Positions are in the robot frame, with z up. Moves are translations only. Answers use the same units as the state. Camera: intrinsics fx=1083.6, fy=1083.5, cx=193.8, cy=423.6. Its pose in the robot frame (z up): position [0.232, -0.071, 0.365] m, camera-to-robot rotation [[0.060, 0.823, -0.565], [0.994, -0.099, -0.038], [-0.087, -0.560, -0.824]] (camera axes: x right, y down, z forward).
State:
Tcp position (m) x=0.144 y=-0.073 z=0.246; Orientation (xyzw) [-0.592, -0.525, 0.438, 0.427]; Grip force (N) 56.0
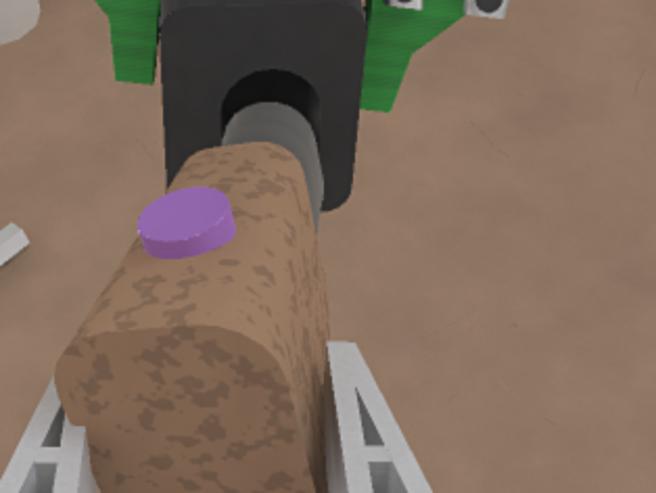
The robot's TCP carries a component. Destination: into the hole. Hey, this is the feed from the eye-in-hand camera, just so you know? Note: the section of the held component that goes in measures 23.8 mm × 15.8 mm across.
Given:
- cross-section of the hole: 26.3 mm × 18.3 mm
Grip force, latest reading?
56.0 N
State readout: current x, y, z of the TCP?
x=0.144 y=-0.073 z=0.246
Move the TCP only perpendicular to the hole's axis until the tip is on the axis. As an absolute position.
x=0.144 y=-0.073 z=0.244
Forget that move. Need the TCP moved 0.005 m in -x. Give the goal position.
x=0.139 y=-0.073 z=0.246
